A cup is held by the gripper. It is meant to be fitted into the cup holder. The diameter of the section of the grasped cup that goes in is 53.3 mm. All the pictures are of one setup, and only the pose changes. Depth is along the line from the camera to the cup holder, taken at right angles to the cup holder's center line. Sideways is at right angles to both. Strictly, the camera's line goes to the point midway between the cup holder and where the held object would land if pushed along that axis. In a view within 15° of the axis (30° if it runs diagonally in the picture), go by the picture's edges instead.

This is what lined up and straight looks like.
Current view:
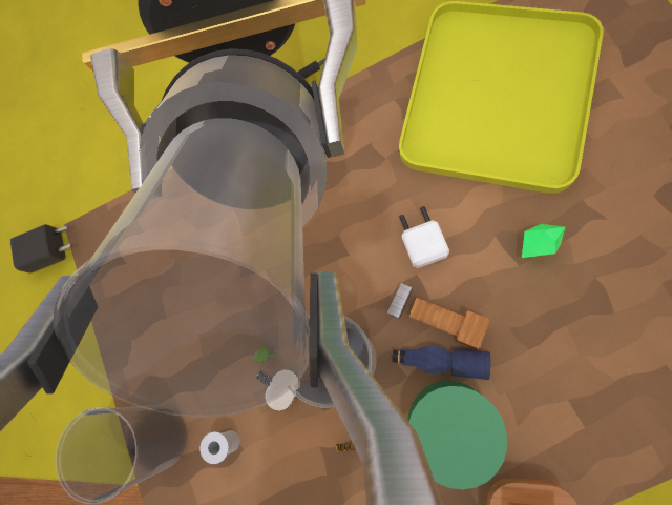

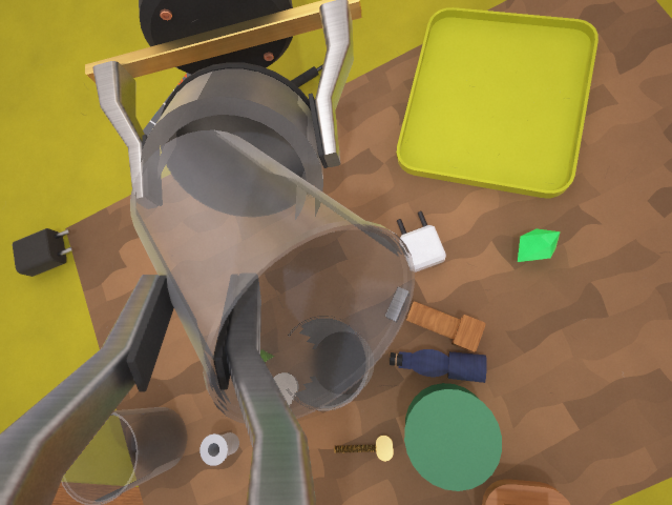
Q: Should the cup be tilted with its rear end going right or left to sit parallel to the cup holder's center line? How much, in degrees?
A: left, 29.0°

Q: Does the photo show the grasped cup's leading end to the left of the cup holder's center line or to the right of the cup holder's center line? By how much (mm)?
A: left, 8.5 mm

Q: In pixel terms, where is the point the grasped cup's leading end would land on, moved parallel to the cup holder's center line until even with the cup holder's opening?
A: x=213, y=176

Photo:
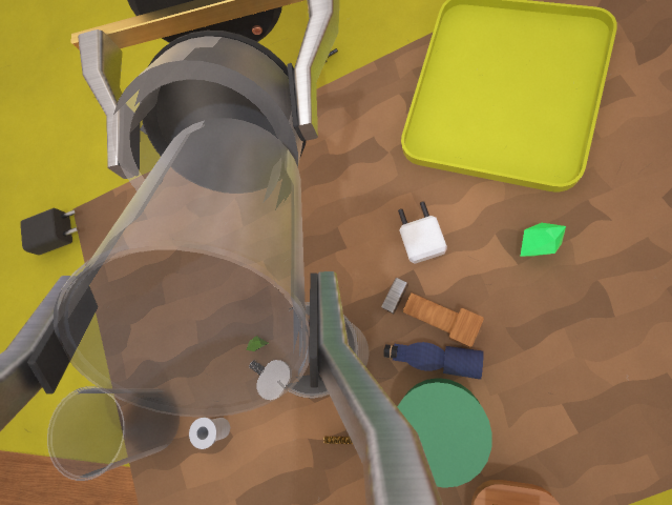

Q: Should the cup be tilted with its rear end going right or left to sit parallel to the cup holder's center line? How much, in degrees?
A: left, 3.0°

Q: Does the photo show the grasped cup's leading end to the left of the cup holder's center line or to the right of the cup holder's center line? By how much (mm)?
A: right, 13.3 mm

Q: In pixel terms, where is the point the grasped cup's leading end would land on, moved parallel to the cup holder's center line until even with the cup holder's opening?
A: x=238, y=169

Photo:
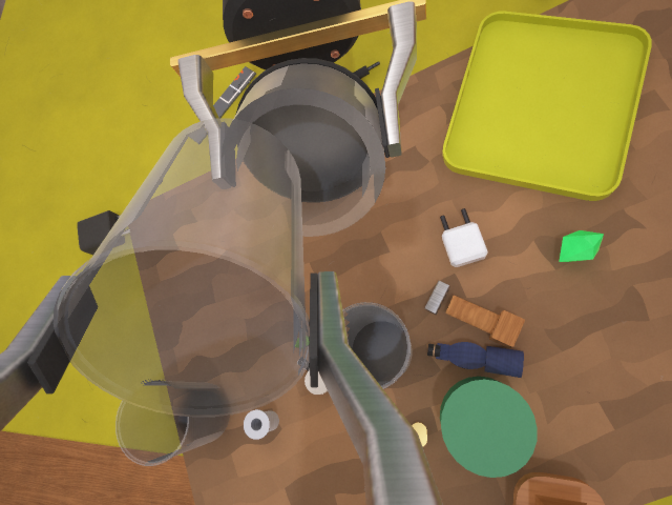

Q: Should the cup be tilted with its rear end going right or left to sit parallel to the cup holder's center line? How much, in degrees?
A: left, 4.3°

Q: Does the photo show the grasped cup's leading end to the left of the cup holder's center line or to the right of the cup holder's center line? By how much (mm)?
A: left, 26.1 mm

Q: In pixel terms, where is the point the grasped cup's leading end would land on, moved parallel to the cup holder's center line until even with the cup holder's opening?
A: x=247, y=149

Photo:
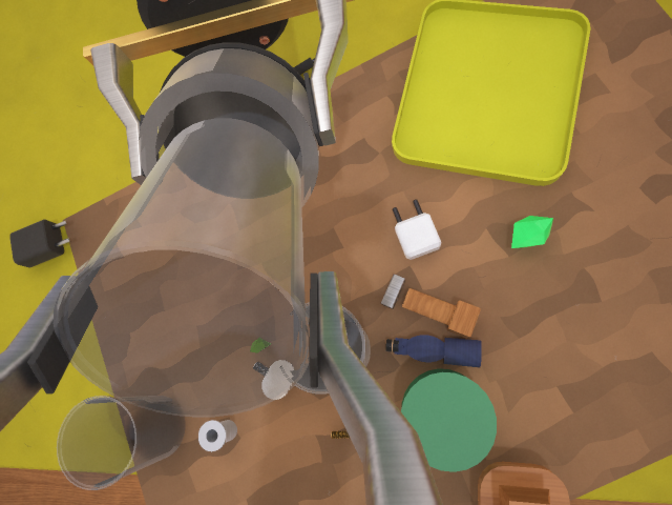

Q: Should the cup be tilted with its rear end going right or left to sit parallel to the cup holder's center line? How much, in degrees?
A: right, 0.4°

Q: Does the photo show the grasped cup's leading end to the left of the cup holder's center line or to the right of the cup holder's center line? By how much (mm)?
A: right, 2.8 mm

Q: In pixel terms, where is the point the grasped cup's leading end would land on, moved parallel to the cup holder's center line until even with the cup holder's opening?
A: x=237, y=162

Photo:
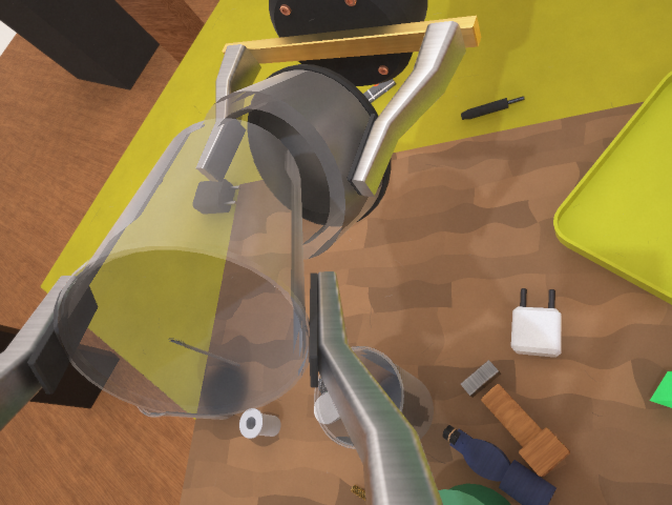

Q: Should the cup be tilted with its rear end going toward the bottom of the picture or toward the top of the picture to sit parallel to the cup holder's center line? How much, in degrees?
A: up, 20.9°

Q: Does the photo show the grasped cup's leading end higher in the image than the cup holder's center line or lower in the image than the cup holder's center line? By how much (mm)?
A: higher, 6.8 mm

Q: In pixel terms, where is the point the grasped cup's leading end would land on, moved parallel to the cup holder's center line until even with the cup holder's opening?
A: x=255, y=169

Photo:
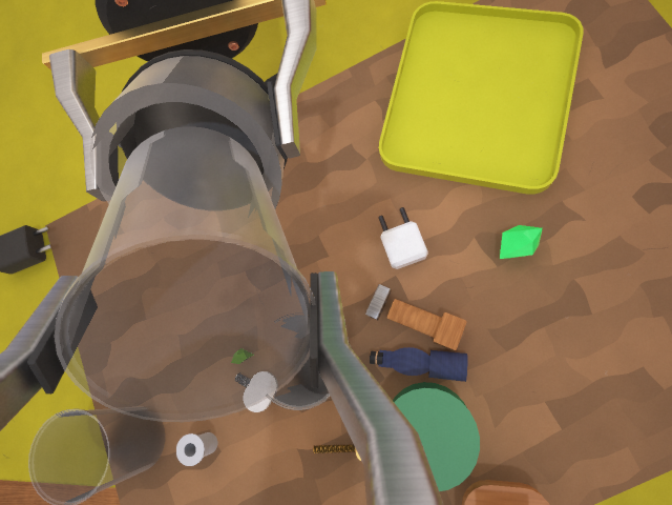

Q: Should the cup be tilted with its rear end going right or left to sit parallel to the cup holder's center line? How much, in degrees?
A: left, 9.2°

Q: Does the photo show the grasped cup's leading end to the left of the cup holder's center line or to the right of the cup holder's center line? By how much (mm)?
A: right, 4.6 mm

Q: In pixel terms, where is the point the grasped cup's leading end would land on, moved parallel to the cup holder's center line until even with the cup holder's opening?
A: x=198, y=183

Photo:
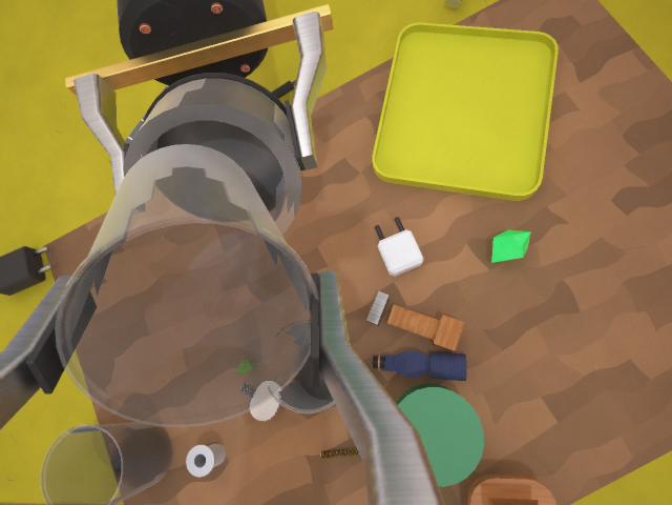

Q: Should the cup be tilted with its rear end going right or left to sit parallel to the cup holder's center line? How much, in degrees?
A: left, 8.0°

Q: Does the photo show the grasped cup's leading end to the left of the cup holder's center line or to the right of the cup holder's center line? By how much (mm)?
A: left, 6.9 mm

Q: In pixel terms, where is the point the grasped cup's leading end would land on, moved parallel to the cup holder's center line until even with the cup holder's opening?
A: x=196, y=189
